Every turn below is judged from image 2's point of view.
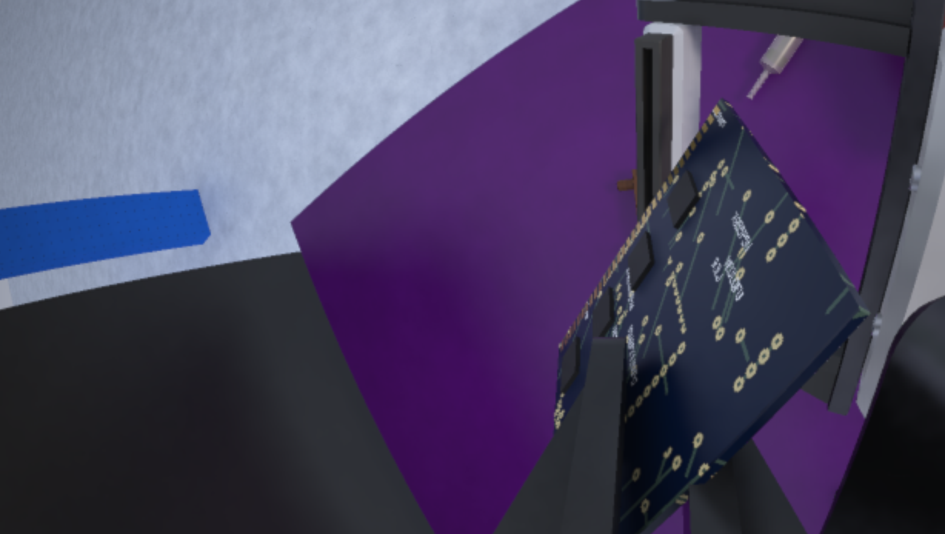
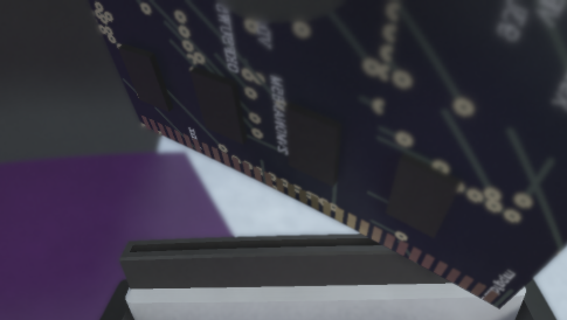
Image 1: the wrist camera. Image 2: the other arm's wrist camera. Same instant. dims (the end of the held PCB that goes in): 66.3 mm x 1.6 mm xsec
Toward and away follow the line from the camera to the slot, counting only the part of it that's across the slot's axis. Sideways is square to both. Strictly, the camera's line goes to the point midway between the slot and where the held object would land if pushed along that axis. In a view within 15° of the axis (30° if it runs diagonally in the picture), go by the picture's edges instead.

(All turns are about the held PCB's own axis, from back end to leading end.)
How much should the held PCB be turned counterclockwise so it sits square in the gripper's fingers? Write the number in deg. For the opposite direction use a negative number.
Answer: 31

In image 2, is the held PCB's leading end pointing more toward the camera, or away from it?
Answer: away
